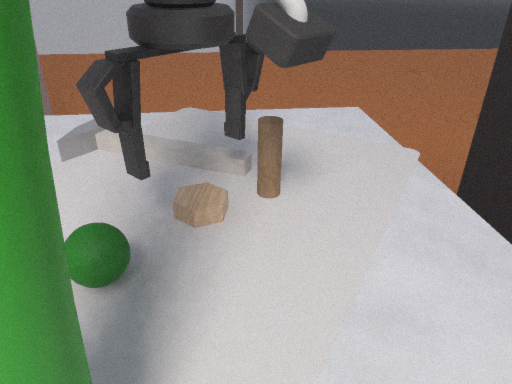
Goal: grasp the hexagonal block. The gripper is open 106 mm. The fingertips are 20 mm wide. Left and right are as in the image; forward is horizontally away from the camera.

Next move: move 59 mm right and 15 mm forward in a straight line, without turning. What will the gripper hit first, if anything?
The wooden cylinder
